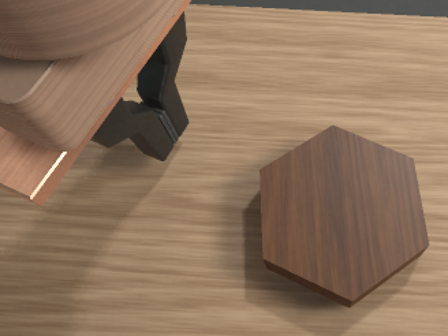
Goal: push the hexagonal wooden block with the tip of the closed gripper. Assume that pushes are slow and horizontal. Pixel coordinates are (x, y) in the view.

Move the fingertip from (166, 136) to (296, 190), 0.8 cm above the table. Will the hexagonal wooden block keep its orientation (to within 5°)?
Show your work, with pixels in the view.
In the view, it goes mostly right.
The center of mass is at (340, 212).
The push's line passes through the center of mass.
Pushing right, through the center of mass, slides it with almost no turn.
Answer: Yes.
